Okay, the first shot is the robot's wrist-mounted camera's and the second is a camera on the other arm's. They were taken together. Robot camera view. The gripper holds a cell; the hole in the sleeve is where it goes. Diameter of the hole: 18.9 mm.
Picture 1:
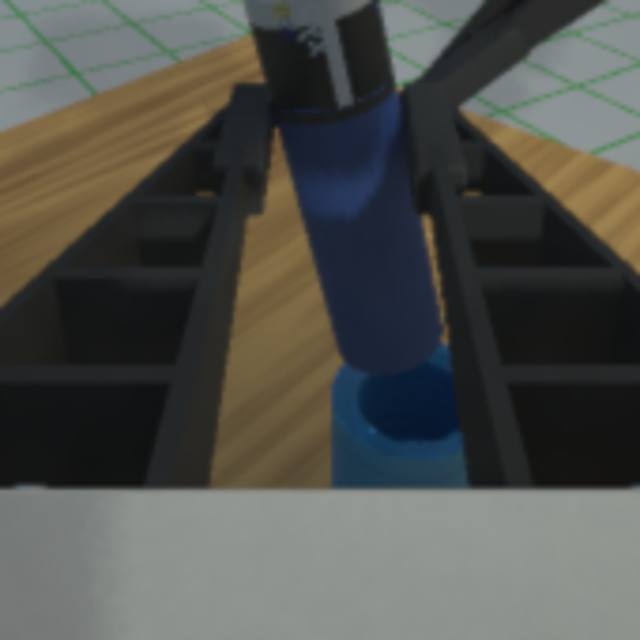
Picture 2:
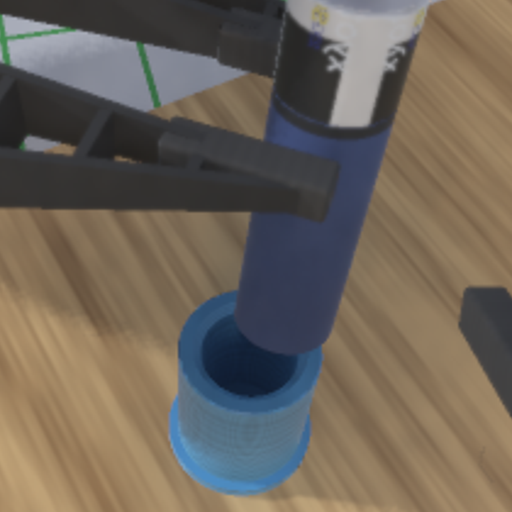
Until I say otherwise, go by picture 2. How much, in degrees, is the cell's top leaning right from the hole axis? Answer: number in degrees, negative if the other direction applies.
2

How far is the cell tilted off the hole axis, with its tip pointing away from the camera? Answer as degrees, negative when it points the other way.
-12

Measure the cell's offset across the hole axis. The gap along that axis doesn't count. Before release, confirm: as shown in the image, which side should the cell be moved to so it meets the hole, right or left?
Left

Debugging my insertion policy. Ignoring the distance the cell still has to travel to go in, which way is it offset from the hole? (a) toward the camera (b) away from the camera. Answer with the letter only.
b

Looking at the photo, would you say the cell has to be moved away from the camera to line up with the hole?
No
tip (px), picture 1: (390, 336)
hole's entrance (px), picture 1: (413, 392)
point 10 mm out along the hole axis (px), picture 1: (415, 346)
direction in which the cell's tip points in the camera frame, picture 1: [0.20, 0.87, 0.45]
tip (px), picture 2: (283, 318)
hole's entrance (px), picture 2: (250, 348)
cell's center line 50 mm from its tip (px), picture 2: (338, 80)
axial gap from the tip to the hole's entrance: 8.0 mm
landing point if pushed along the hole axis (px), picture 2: (279, 340)
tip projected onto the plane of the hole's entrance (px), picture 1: (389, 372)
